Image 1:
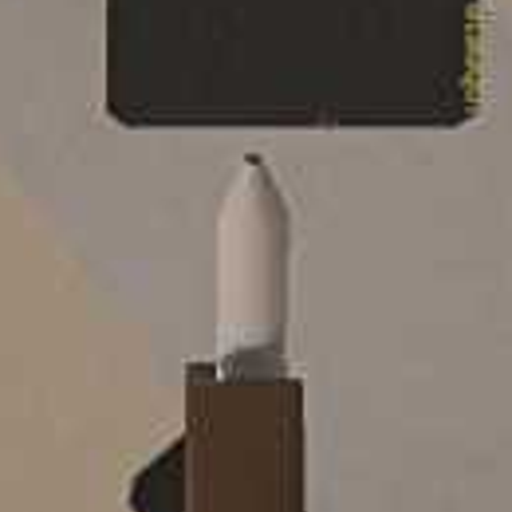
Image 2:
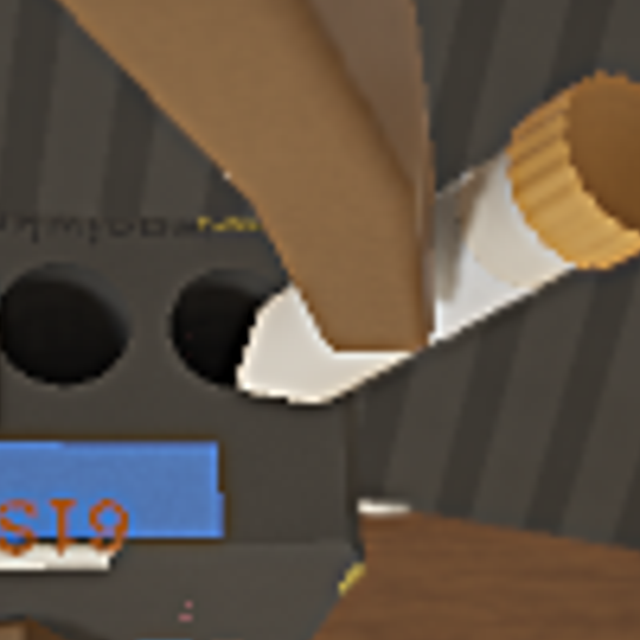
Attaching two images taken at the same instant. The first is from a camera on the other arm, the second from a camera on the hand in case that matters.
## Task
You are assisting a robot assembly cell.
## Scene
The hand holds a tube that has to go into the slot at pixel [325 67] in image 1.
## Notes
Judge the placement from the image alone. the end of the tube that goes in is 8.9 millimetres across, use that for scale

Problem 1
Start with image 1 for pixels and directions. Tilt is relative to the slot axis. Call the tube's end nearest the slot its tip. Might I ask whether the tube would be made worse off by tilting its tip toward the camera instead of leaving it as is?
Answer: Yes
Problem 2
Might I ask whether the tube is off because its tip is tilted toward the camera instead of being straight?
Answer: Yes
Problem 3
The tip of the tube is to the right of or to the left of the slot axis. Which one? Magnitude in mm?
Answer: 9 mm left
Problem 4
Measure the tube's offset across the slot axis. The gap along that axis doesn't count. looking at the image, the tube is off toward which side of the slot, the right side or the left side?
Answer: the left side
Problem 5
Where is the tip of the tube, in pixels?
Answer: (253, 159)
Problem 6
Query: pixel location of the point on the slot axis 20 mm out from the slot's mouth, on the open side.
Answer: (325, 233)
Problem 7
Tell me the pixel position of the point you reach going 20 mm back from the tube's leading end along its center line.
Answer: (252, 292)
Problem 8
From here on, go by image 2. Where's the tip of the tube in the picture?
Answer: (250, 378)
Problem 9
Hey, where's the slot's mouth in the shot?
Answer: (235, 327)
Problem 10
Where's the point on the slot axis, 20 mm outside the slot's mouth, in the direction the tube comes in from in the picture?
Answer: (266, 232)
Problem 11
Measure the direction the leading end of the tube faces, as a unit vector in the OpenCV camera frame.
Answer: [-0.61, 0.32, 0.72]
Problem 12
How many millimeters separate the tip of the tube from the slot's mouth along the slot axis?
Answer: 11 mm
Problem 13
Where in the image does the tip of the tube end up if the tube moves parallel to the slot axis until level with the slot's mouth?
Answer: (233, 422)
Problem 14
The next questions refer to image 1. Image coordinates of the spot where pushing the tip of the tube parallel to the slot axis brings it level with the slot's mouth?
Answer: (253, 68)
